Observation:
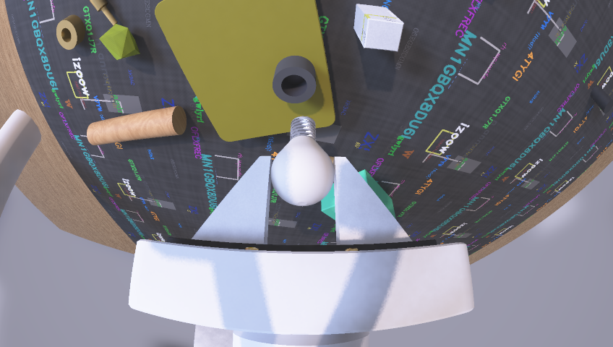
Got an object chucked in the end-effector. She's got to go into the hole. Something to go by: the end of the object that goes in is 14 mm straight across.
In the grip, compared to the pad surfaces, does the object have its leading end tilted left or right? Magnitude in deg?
0 deg
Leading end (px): x=303, y=123
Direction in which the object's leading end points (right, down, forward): [0.00, -0.87, 0.49]
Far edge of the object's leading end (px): x=302, y=131

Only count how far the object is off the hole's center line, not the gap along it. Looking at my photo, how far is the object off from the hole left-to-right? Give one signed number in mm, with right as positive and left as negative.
+6 mm

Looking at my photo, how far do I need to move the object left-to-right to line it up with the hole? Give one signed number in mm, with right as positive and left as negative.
-6 mm
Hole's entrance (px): x=294, y=85

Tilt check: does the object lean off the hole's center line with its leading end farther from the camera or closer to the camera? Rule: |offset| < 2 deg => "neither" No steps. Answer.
Closer

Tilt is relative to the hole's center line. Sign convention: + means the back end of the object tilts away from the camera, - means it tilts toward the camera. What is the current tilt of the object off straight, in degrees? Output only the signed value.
+9

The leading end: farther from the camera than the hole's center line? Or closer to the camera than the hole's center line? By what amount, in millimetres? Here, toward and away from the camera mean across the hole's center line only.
Farther, 15 mm

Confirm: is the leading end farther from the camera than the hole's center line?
Yes
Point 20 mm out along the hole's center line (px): x=292, y=106
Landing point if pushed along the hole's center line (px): x=303, y=107
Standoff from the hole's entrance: 15 mm

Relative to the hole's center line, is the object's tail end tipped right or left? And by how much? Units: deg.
Right, 1 deg
